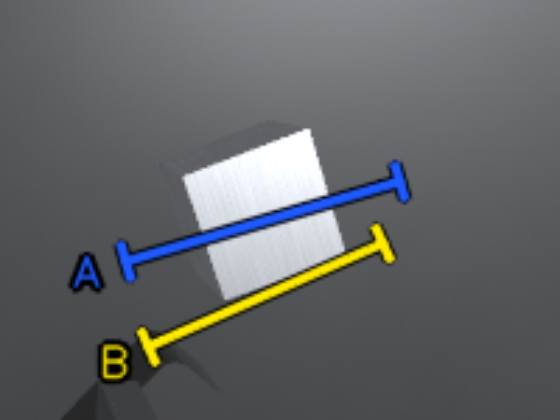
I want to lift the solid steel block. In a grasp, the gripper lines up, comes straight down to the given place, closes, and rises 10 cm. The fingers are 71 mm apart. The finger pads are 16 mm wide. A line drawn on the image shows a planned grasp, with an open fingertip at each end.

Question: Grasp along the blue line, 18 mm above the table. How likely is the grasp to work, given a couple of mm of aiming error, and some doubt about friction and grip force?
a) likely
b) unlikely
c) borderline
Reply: a
